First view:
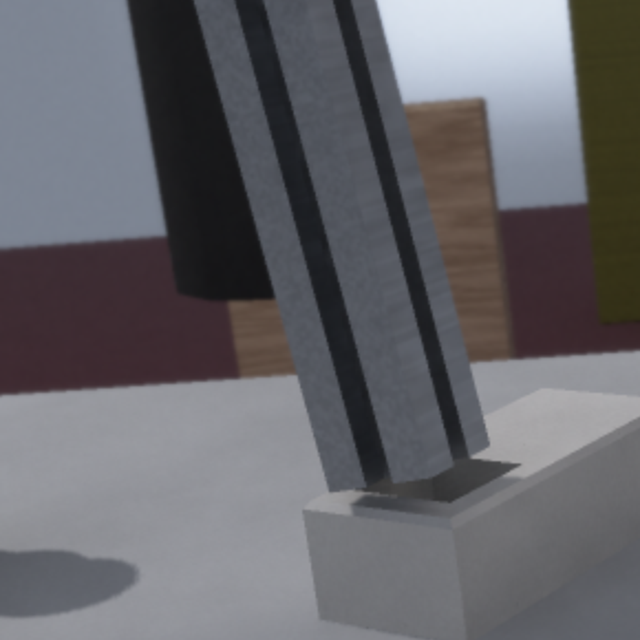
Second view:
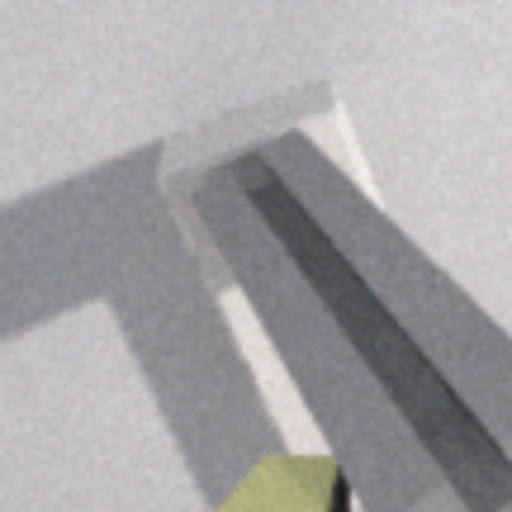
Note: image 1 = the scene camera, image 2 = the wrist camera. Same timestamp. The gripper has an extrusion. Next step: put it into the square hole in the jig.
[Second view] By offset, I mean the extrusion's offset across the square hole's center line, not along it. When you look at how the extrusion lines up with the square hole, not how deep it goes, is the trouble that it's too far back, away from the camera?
No
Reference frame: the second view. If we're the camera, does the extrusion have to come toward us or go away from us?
away from us
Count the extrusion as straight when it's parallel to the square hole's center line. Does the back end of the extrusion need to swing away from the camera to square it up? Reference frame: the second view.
Yes
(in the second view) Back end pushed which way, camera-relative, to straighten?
Away from the camera.
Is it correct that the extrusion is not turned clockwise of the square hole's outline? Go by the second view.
Yes
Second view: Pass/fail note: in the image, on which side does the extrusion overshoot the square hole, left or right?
Left
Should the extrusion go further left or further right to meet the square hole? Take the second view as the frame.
right
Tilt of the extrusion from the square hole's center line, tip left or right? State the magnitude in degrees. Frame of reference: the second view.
11° left
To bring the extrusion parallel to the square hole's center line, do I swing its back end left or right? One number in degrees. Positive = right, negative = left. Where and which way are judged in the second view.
-11
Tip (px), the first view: [410, 469]
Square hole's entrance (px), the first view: [439, 477]
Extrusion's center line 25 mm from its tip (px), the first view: [372, 322]
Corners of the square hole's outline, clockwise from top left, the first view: [353, 490], [428, 453], [523, 464], [450, 502]
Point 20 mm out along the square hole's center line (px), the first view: [424, 363]
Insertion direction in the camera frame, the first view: [0.09, 0.93, 0.35]
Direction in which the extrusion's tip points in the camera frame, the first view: [0.23, 0.95, 0.22]
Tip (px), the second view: [275, 209]
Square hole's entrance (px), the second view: [292, 238]
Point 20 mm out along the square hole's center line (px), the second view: [297, 286]
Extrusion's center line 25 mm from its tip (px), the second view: [312, 258]
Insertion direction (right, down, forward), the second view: [-0.16, -0.20, 0.97]
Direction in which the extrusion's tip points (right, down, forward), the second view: [-0.34, -0.16, 0.93]
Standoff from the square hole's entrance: 3.8 mm
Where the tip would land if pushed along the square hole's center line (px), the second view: [274, 201]
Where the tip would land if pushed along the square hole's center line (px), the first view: [413, 490]
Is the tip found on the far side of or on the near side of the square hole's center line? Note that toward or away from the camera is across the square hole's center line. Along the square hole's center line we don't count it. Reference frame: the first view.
Near side
